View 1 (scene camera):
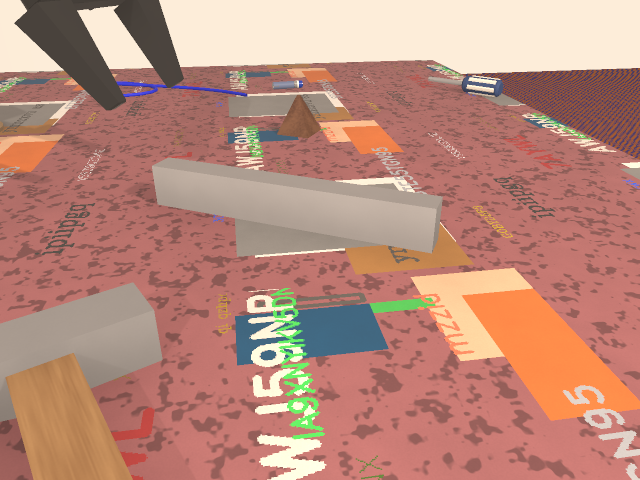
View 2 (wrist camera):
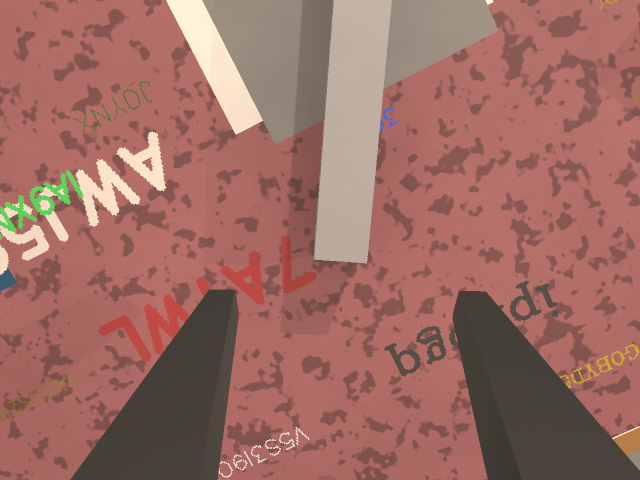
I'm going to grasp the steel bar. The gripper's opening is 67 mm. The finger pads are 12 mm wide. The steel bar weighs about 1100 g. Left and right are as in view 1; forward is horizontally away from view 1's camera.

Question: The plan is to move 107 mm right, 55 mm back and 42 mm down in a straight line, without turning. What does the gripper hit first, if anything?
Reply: Nothing
